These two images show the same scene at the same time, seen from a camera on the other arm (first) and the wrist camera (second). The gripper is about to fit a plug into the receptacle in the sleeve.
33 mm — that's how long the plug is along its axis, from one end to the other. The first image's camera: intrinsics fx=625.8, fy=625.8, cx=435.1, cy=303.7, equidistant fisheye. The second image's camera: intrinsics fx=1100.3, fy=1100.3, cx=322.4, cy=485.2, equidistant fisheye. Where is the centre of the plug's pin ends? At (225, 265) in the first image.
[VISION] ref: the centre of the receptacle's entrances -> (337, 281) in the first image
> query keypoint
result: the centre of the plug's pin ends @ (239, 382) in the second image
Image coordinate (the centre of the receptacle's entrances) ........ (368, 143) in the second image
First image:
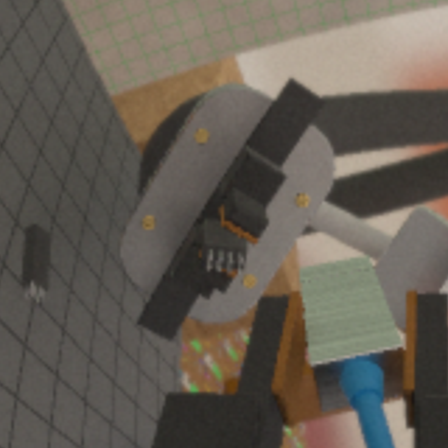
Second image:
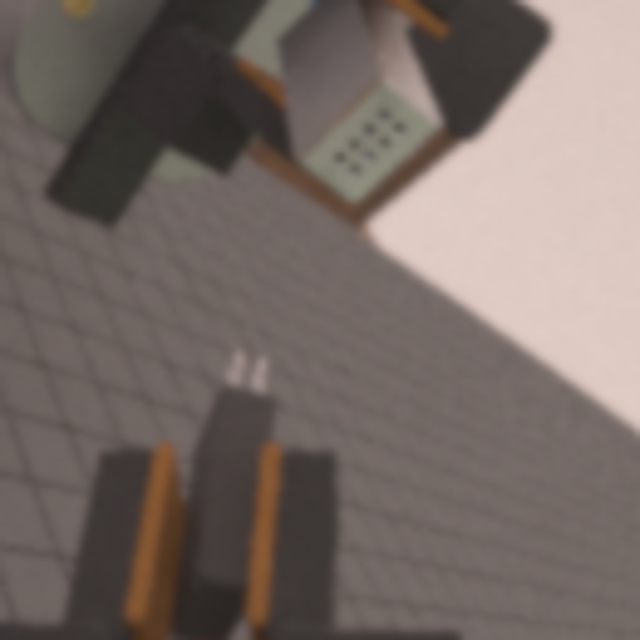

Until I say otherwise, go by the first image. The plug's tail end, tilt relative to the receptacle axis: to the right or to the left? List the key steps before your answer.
Tip at (225, 265)
30 mm back along its center line: (222, 233)
If it were straight, that would be at (232, 224)
The difference has a component of 10.0 px to the left
At about 3.44 px/mm, that's 10.0 / 3.44 = 2.9 mm
Its tail end leans asin(2.9 / 30) = 6° that way, so its tip points to the right
Final answer: Left

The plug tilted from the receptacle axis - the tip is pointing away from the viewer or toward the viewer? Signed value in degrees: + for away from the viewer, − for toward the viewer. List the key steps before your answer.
Tip at (225, 265)
30 mm back along its center line: (222, 233)
If it were straight, that would be at (232, 224)
The difference has a component of 8.8 px away from the viewer
At about 3.3 px/mm, that's 8.8 / 3.3 = 2.7 mm
Its tail end leans asin(2.7 / 30) = 5° that way, so its tip points toward the viewer
Final answer: -5

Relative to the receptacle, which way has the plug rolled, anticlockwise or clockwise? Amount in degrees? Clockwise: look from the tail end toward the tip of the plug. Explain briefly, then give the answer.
Across its tip, its midline runs from (208, 262) to (242, 267)
Matched to the receptacle, that would run from (208, 269) to (241, 261)
So it's rolled about 22° anticlockwise
Final answer: Anticlockwise, 22°

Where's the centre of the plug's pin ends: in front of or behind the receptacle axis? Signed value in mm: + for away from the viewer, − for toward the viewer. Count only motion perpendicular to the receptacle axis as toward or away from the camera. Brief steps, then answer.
The first image: tip at (225, 265), receptacle at (337, 281)
The second image: tip at (239, 382), receptacle at (368, 143)
Let g be the gap along the axis, d the offset away from the first image's camera, and s the offset to the right in the first image
s ≈ -25.5 mm
In the first image it looks 10.4 mm out along the axis: 0.43 g - 0.88 d - 0.2 s = 10.4
In the second image it looks -21.3 mm across the axis (right is positive): -0.67 d + 0.74 s = -21.3
Solving: g = 19.7 mm, d = 3.6 mm
Final answer: 3.6

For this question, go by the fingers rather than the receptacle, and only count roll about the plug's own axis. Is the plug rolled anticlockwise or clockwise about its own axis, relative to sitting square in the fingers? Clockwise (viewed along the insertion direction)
Clockwise
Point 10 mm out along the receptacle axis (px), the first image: (333, 263)
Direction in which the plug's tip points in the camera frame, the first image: [0.34, 0.36, -0.87]
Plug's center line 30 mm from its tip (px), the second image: (213, 594)
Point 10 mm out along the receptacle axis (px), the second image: (380, 185)
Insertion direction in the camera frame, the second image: [-0.09, -0.72, 0.69]
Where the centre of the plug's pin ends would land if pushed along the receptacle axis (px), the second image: (233, 283)
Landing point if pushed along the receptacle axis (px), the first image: (219, 301)

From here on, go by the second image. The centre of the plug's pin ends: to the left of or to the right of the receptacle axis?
Left

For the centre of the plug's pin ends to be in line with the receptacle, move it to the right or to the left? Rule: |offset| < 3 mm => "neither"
Right
